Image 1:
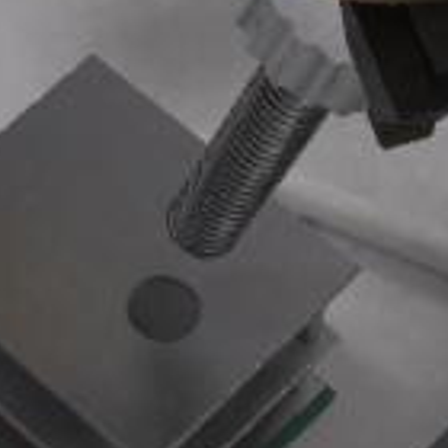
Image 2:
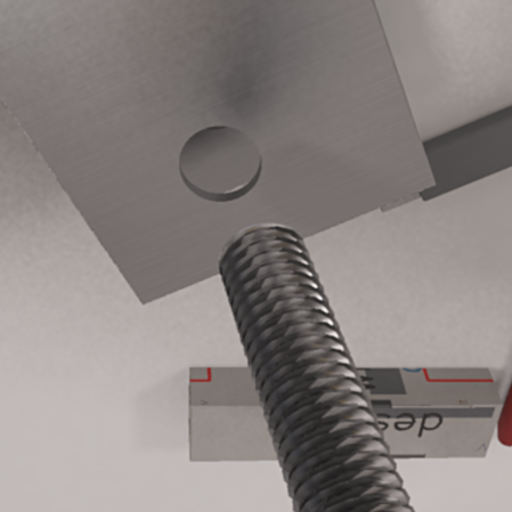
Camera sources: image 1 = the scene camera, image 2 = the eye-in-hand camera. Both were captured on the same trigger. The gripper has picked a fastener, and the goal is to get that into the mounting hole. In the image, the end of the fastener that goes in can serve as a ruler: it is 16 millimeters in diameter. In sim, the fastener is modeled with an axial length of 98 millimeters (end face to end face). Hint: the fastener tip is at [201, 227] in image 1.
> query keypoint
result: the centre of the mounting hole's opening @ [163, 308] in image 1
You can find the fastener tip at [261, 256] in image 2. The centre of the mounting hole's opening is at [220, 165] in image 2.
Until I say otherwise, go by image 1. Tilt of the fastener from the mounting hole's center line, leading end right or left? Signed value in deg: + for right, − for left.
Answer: -12
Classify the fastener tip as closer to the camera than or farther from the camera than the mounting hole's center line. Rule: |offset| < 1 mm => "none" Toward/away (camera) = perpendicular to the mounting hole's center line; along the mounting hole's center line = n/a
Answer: farther
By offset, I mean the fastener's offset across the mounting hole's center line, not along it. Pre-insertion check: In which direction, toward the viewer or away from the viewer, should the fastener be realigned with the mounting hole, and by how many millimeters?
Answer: Toward the viewer, 2.6 mm
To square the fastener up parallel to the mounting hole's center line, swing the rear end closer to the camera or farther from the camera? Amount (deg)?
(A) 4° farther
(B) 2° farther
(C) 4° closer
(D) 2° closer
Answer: B
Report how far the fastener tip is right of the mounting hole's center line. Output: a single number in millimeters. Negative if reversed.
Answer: 4.8
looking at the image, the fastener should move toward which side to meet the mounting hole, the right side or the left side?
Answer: the left side
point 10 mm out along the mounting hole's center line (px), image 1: [167, 286]
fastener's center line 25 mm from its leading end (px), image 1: [238, 172]
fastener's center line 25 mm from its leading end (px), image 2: [299, 361]
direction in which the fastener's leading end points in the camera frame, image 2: [-0.27, -0.76, 0.59]
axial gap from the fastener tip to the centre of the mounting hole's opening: 31.8 mm
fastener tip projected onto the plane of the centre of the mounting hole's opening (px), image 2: [248, 166]
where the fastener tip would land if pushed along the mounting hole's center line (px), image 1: [187, 302]
